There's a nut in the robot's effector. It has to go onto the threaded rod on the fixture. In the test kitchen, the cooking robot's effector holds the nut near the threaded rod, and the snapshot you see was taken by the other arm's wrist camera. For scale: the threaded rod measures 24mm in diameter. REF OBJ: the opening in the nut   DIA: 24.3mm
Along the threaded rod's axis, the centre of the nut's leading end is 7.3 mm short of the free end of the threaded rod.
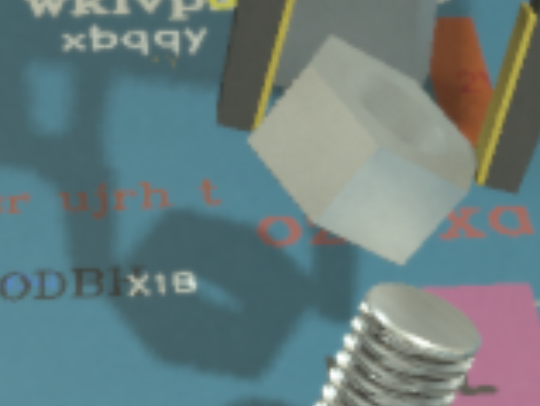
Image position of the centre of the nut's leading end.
(334,185)

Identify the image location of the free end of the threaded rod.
(425,315)

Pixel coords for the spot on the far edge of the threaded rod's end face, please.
(432,293)

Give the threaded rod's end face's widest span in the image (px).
117 px

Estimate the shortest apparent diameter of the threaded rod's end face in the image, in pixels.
46 px

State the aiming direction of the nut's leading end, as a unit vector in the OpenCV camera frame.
[-0.58, 0.71, 0.40]

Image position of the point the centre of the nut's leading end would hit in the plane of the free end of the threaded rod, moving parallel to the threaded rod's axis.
(320,216)

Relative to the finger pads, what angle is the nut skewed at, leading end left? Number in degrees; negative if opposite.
22

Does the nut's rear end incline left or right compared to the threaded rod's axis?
Right

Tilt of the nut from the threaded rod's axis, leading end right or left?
Left

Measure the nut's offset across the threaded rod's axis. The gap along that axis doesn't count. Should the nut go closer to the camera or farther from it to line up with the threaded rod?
Closer

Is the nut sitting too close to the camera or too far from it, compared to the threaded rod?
Too far

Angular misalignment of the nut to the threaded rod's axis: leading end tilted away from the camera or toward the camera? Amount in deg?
Away, 1 degree

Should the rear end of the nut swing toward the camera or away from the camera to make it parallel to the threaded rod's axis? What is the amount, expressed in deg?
Away, 1 degree
